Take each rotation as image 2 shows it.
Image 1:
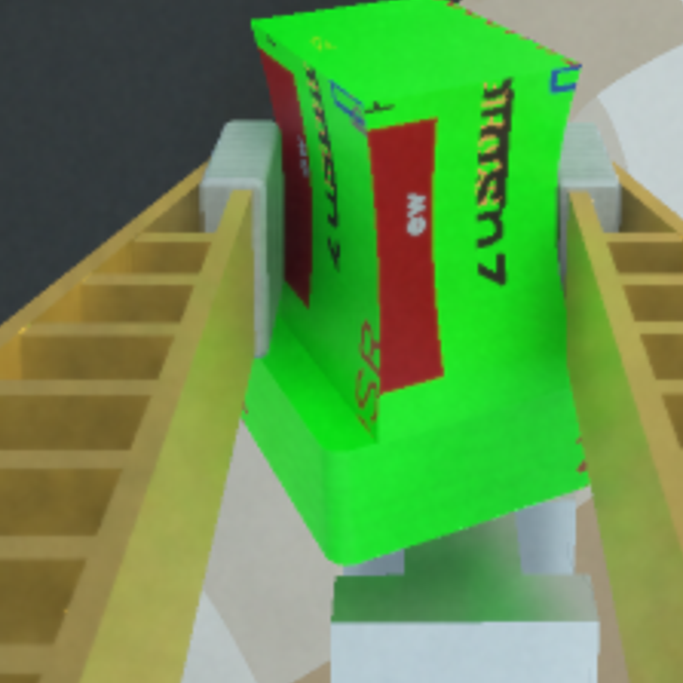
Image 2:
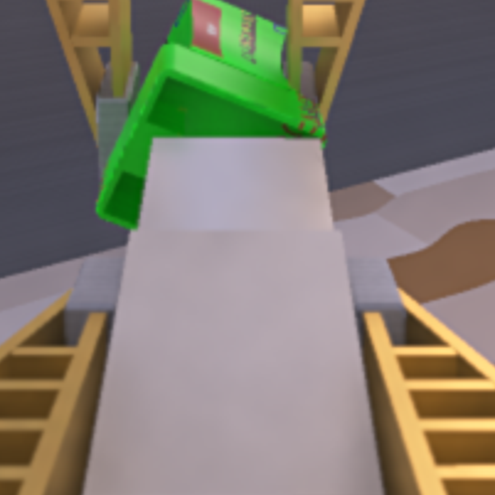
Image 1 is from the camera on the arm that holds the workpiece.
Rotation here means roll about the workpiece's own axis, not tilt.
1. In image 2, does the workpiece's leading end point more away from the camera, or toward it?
toward
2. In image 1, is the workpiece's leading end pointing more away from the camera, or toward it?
away
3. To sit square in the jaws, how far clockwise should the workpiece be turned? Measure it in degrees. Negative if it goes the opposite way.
-25
